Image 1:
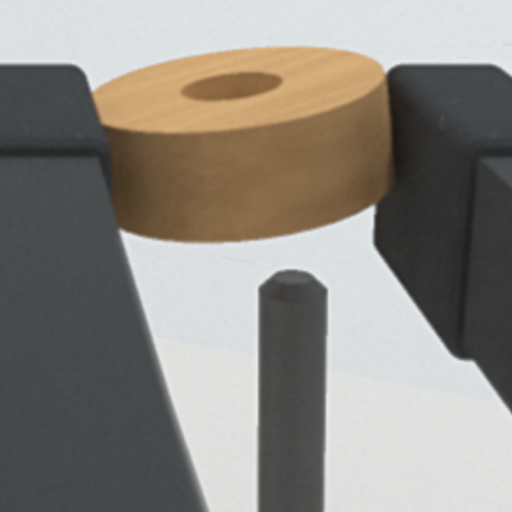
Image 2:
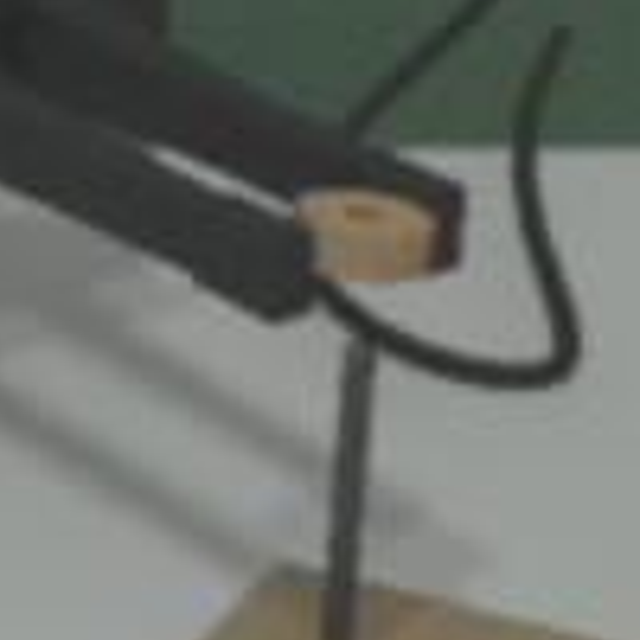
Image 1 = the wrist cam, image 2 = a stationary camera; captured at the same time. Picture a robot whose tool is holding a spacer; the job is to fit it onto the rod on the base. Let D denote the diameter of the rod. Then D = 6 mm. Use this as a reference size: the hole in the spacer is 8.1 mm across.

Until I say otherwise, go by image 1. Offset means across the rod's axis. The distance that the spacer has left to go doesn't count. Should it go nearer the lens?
No
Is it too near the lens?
Yes
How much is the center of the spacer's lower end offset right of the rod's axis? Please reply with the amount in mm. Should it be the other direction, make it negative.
-4.1
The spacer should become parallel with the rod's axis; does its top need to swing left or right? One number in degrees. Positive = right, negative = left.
6.5
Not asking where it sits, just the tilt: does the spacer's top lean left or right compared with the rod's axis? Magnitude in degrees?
left, 6.5 deg
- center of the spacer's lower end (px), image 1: [244, 191]
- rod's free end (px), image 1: [293, 276]
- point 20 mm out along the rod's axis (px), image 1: [295, 53]
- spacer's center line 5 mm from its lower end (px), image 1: [236, 132]
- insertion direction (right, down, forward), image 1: [0.04, 0.96, 0.26]
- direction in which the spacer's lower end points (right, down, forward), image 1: [0.16, 0.95, 0.26]
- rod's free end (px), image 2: [360, 344]
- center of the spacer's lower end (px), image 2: [356, 261]
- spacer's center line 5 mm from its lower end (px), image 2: [361, 233]
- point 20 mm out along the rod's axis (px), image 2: [369, 236]
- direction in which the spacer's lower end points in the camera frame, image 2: [-0.09, 0.92, 0.38]
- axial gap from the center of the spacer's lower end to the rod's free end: 11.0 mm
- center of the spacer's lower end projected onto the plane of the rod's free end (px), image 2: [352, 318]
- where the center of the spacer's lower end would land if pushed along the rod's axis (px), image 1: [243, 319]
